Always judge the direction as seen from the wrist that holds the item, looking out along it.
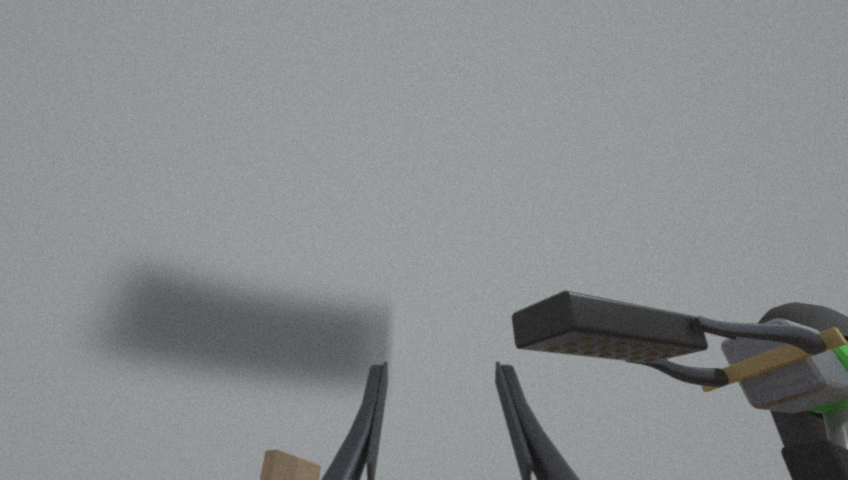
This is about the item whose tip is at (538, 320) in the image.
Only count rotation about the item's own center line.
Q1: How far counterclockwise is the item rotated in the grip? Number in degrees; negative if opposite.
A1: 10
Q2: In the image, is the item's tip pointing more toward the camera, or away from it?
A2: toward
